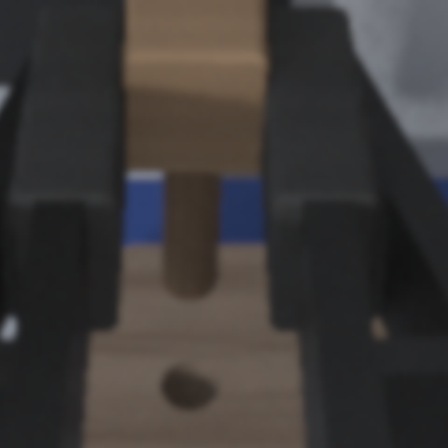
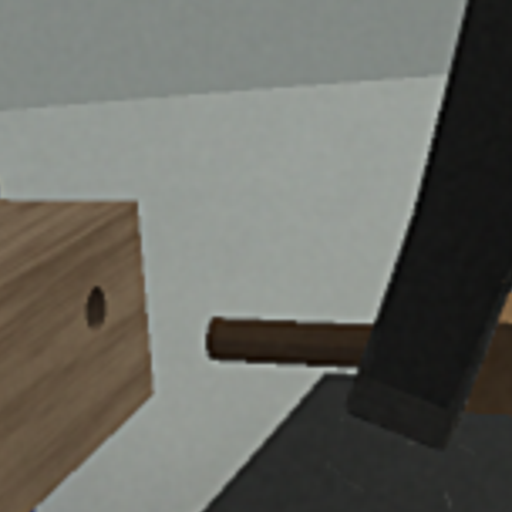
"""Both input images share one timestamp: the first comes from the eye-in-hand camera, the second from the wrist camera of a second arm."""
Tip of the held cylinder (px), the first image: [189, 277]
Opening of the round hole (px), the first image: [189, 385]
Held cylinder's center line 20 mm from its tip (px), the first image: [193, 134]
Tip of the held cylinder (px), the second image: [213, 338]
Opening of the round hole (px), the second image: [96, 309]
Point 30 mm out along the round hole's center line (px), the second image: [356, 320]
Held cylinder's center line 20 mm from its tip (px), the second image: [392, 347]
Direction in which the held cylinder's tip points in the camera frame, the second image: [-0.92, -0.01, 0.39]
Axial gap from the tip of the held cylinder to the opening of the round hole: 13.9 mm
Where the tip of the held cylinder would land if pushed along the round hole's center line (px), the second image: [98, 333]
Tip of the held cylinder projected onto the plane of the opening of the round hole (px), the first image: [190, 360]
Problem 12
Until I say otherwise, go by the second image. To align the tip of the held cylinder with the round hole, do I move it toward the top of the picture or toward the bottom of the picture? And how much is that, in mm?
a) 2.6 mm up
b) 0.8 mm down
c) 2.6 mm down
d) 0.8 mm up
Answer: a
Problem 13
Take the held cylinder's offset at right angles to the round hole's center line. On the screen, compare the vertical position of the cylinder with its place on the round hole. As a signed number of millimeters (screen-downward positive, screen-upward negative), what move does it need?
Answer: -2.6 mm
